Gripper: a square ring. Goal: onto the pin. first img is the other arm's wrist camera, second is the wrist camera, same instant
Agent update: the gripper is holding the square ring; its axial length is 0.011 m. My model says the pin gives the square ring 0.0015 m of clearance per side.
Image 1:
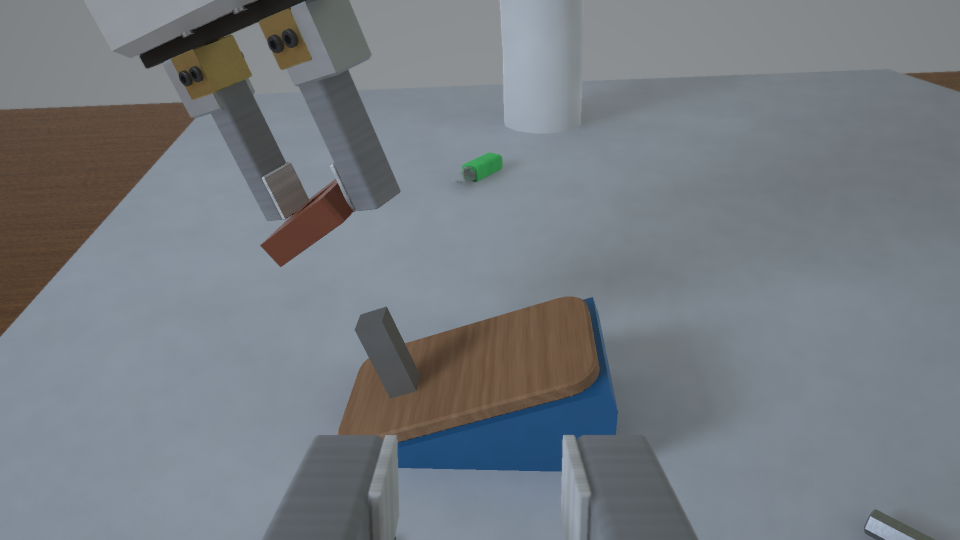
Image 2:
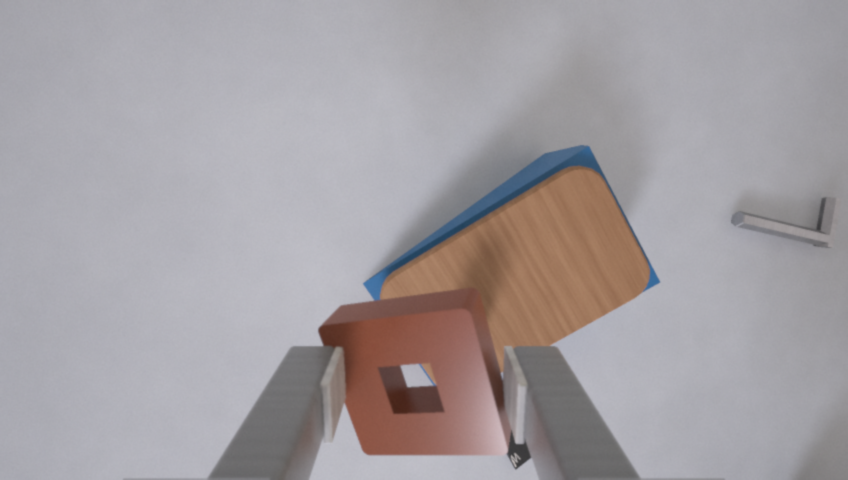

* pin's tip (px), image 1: [370, 317]
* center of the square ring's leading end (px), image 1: [334, 220]
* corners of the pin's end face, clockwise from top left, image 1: [360, 314], [386, 306], [381, 321], [354, 329]
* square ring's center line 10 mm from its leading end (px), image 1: [318, 201]
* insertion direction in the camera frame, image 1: [0.35, 0.84, 0.41]
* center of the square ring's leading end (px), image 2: [424, 363]
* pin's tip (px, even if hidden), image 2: [477, 365]
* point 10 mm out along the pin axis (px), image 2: [481, 380]
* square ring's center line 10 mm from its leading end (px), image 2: [412, 386]
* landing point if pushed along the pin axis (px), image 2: [422, 315]
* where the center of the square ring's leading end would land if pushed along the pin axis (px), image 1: [369, 289]

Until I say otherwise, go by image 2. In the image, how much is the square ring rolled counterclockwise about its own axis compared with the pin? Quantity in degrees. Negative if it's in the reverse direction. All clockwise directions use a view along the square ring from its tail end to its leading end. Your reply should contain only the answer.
-17

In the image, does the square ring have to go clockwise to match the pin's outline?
No.

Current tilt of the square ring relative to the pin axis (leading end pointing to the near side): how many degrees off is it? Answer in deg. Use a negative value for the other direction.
+4

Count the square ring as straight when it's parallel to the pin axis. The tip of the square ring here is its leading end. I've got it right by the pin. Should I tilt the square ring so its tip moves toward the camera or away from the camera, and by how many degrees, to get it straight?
Tip away from the camera, 4°

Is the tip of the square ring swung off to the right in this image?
Yes.

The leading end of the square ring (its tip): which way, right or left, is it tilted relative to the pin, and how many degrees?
Right, 18°

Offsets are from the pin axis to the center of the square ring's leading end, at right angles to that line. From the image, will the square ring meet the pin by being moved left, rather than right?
No

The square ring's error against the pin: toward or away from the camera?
Toward

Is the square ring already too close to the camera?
Yes

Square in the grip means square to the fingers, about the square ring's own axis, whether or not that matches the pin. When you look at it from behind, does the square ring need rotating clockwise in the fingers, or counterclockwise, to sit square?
clockwise

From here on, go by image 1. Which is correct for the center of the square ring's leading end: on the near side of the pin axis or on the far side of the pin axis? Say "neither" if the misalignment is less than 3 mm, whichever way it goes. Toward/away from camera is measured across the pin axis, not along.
far side

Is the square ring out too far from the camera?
Yes

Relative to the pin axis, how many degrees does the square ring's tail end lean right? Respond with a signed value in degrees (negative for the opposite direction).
-15

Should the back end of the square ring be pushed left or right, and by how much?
Right, 15°
